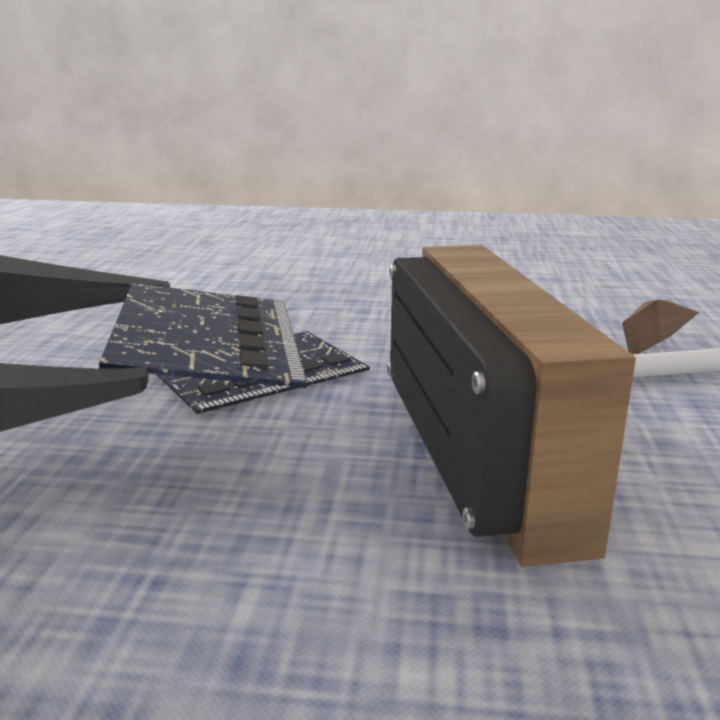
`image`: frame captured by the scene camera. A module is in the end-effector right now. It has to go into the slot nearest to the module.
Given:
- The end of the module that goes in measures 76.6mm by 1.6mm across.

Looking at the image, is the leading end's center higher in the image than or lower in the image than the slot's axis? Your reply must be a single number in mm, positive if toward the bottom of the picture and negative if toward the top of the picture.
1.2
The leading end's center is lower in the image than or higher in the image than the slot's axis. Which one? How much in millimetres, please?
1.2 mm lower
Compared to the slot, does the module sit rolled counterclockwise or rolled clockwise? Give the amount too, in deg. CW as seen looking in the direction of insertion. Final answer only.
1° counterclockwise
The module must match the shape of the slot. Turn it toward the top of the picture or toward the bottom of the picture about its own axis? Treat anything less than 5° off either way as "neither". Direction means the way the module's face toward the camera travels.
neither
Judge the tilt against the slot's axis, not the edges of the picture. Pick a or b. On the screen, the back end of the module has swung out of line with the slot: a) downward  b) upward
b
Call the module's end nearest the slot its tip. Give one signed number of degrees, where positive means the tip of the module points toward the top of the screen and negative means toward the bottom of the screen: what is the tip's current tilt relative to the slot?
-9
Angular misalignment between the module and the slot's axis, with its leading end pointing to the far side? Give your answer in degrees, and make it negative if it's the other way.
4
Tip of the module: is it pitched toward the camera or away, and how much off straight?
Away, 4°
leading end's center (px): [293, 338]
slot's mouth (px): [419, 327]
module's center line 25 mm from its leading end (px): [212, 329]
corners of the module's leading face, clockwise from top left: [284, 302], [307, 380], [306, 385], [284, 306]
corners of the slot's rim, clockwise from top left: [395, 291], [452, 369], [451, 376], [395, 296]
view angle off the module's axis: 82°
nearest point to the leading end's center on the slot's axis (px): [293, 334]
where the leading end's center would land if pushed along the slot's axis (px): [420, 331]
